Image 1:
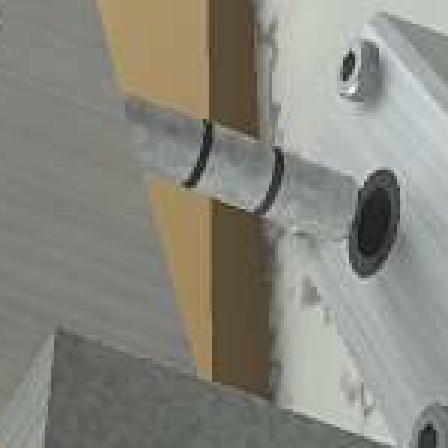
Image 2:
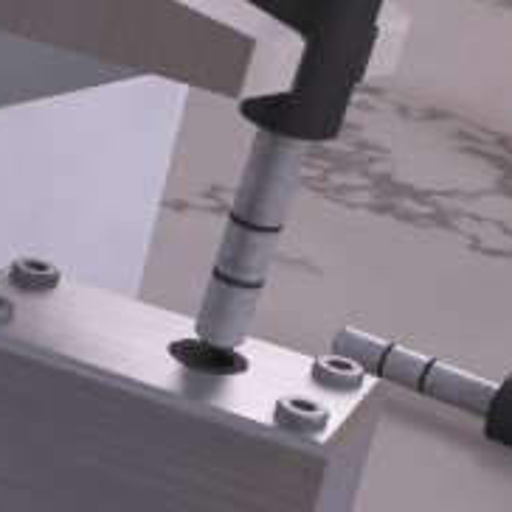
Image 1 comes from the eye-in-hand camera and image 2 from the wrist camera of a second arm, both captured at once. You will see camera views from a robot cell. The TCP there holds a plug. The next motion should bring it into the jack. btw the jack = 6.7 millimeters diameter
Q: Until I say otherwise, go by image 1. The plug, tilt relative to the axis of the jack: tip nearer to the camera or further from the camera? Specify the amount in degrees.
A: 3° nearer

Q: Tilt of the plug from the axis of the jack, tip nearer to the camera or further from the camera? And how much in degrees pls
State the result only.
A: 3° nearer

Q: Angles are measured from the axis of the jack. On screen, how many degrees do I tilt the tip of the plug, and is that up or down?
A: 2°, up
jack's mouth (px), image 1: [374, 222]
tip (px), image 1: [351, 213]
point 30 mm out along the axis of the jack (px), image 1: [93, 127]
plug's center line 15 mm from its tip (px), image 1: [213, 160]
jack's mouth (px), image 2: [208, 356]
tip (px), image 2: [216, 341]
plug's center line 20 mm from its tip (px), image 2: [264, 196]
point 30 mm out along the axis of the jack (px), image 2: [267, 131]
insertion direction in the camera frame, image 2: [-0.13, 0.88, 0.45]
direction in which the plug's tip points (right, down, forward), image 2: [-0.17, 0.86, 0.48]
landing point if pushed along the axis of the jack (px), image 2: [212, 358]
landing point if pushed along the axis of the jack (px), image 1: [372, 220]
